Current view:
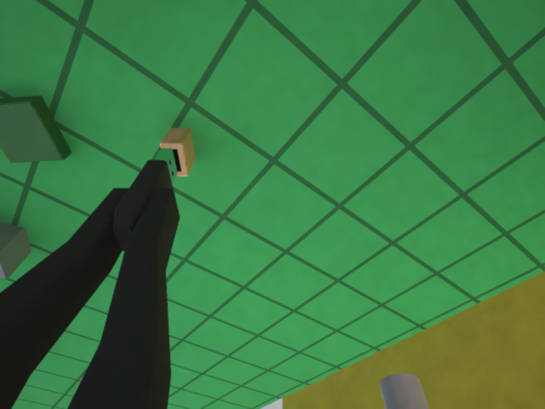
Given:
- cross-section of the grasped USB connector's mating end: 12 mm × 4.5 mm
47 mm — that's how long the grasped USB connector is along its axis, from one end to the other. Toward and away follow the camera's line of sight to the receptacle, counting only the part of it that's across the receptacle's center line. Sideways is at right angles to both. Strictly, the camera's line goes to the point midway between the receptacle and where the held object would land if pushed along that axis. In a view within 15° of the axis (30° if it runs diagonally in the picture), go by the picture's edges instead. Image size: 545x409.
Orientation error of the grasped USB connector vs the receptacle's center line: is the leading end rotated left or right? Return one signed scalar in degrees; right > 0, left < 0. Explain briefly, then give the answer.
Leading end at (169, 160)
30 mm back along its center line: (145, 205)
If it were straight, that would be at (145, 205)
The difference has a component of 0.0 px left
At about 3.17 px/mm, that's 0.0 / 3.17 = 0.0 mm
Its rear end leans asin(0.0 / 30) = 0° that way
=> 0
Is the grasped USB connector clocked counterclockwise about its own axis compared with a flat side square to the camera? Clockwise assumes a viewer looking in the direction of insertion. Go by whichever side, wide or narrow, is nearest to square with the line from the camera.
Yes
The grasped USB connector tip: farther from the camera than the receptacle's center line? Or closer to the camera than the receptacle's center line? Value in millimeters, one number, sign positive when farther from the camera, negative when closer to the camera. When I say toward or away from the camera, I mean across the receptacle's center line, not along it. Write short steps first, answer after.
Leading end at (169, 160), receptacle at (174, 160)
Gap along the axis ≈ 17.4 mm
Pushed straight in, it lands at (180, 142)
Its miss has a component of 19.0 px closer to the camera
Scale that way ≈ 1.78 px/mm
Offset = 19.0 / 1.78 = 10.7 mm
=> -10.7
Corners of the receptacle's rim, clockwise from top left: (166, 148), (177, 149), (181, 171), (171, 171)
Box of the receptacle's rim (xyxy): [166, 148, 181, 171]
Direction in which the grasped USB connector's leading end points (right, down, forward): [0.00, -0.61, 0.79]
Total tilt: 0°
